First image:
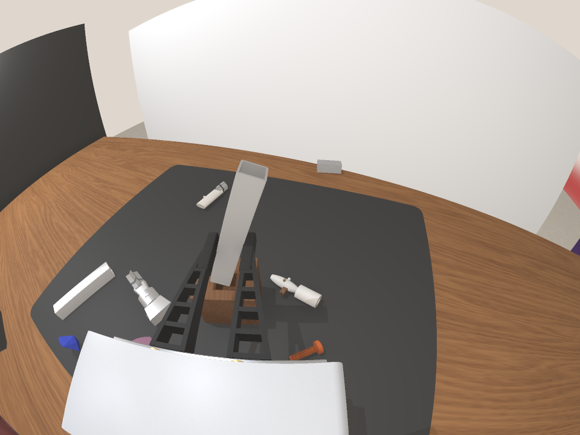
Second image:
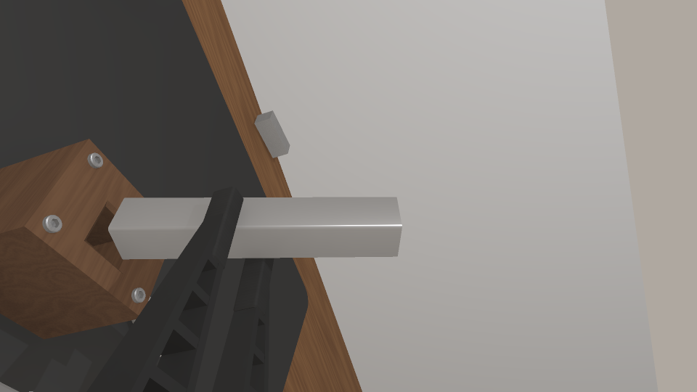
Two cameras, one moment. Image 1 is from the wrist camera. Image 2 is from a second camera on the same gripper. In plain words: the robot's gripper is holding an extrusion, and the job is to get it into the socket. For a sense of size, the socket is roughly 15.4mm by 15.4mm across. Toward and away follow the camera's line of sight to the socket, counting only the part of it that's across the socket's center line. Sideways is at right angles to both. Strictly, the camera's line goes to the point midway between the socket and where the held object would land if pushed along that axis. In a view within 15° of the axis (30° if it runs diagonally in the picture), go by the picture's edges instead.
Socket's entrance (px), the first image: (225, 280)
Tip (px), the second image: (124, 228)
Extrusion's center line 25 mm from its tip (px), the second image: (200, 227)
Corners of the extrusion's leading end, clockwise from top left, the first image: (214, 265), (232, 270), (229, 286), (209, 281)
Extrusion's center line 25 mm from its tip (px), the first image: (227, 255)
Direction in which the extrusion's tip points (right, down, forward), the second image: [-1.00, 0.00, -0.04]
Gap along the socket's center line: 5 mm
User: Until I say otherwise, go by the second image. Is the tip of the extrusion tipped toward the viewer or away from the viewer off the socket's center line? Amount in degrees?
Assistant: Toward, 14.3 degrees
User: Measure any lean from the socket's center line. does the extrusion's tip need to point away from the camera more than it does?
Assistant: yes
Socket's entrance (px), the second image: (115, 237)
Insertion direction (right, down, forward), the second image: [-0.95, 0.25, 0.22]
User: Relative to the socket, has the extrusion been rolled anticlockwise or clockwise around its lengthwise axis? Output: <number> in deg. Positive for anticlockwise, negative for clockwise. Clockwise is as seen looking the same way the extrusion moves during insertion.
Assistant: -1.8
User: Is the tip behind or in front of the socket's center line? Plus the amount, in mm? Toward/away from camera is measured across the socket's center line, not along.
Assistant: In front, 1 mm
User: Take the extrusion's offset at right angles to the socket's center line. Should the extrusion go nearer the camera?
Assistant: No
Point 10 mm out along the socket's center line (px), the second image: (140, 230)
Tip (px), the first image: (221, 276)
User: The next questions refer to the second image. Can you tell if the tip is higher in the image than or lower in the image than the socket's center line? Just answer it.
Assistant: Higher
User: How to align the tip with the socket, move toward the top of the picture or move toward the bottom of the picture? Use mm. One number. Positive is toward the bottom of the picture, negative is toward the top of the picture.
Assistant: 2
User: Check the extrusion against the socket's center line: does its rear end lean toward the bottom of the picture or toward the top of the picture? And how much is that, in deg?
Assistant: Down, 15.2 degrees
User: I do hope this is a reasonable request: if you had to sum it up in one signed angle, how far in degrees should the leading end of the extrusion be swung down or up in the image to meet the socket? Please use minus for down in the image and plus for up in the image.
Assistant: -15.2°
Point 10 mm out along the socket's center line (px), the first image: (223, 272)
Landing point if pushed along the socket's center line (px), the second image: (111, 232)
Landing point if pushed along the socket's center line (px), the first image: (223, 279)
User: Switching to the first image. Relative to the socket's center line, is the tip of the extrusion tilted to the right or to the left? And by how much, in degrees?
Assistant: Left, 19.4 degrees
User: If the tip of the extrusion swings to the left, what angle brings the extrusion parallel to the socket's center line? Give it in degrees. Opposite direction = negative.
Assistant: -19.4
